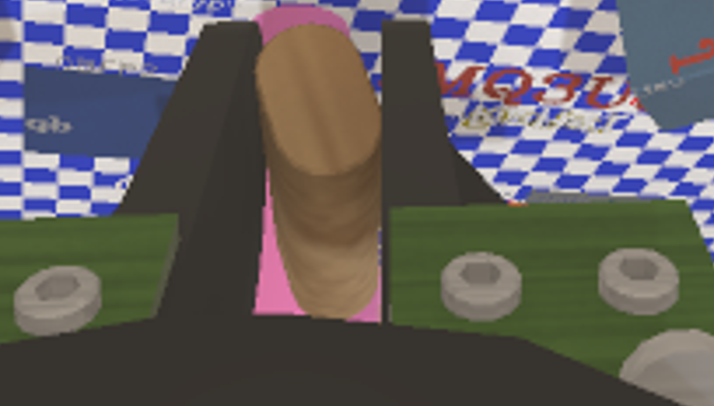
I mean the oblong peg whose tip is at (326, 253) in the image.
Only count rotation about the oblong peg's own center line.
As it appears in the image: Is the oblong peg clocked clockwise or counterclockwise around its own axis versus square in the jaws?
counterclockwise

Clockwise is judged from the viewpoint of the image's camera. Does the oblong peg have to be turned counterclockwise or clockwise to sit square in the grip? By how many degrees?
20° clockwise

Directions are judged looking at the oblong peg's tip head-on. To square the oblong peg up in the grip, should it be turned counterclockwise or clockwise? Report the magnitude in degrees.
20° counterclockwise

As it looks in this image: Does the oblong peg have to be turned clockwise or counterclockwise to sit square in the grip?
clockwise
